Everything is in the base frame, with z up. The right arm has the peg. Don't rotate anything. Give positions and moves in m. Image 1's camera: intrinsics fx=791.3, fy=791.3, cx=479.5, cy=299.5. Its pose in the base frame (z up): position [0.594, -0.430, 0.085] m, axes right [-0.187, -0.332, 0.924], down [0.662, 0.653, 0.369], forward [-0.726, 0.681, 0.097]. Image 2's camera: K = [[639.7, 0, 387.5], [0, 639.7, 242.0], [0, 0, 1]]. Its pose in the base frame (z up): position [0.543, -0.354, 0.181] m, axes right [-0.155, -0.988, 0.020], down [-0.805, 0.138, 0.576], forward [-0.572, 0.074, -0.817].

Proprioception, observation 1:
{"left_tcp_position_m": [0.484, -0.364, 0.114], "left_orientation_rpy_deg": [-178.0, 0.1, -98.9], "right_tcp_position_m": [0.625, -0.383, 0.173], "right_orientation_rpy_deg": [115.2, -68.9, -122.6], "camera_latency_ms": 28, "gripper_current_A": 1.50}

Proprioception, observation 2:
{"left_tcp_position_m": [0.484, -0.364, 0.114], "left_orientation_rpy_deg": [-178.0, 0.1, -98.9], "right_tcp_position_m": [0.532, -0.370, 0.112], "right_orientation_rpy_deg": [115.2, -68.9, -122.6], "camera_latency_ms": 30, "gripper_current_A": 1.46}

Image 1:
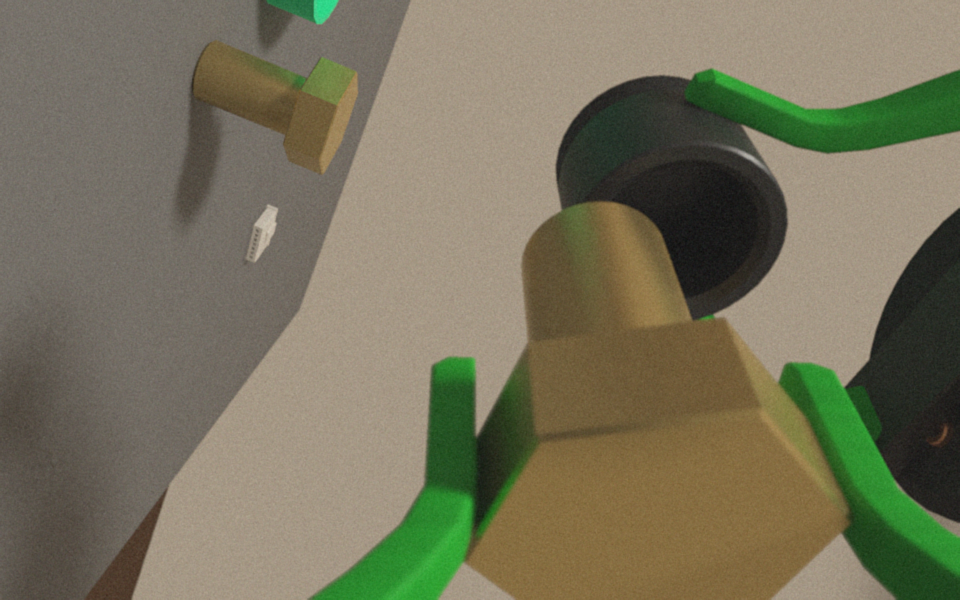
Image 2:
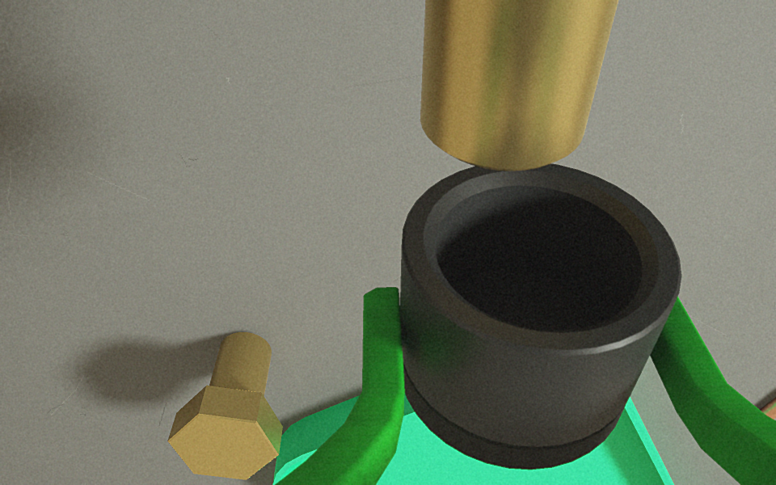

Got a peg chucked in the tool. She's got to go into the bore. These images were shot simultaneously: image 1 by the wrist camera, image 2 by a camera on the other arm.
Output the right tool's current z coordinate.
0.112 m
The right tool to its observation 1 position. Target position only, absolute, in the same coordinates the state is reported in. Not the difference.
[0.625, -0.383, 0.173]
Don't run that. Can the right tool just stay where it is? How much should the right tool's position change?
[0.000, 0.000, 0.000]
